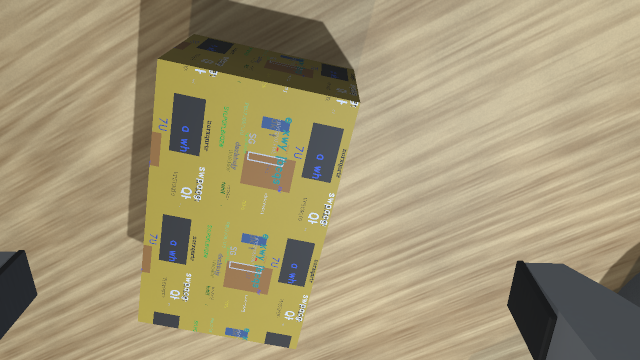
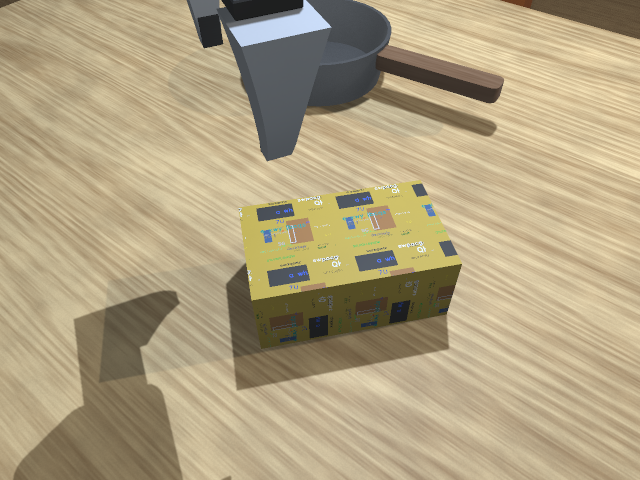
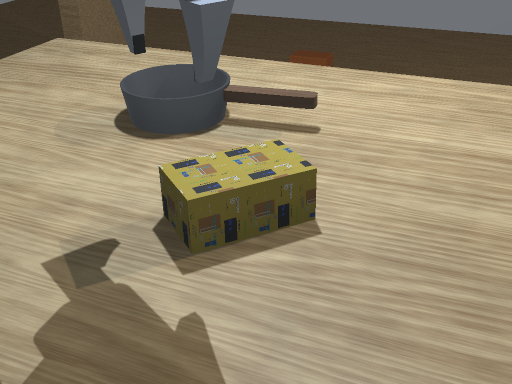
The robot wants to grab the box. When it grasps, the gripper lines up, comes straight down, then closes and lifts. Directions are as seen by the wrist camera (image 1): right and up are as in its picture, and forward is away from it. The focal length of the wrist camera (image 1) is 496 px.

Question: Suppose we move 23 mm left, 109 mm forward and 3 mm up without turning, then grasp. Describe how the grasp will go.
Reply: It's held firmly, and lifts cleanly.
